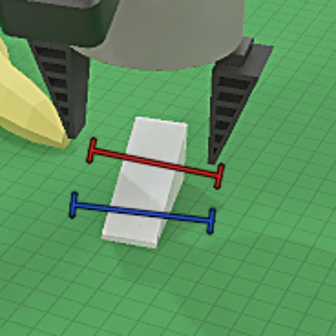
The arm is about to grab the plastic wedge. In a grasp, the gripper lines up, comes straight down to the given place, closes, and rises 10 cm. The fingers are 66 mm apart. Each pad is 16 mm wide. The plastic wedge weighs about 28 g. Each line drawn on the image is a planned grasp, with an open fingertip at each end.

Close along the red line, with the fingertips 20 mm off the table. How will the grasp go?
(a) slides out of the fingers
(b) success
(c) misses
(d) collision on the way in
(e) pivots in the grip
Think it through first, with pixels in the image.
Open fingertips: (91, 150) and (219, 176)
Way in: clear.
The fingers overlap it by 7 mm from their tips.
Width at the pads: 26 mm
Once gripped, the pads press on it about 5° from head-on.
Weight: about 28 g
Center of mass: (149, 179), 3 mm horizontally from the middle of where it's gripped
The pads can hold that.
Answer: b
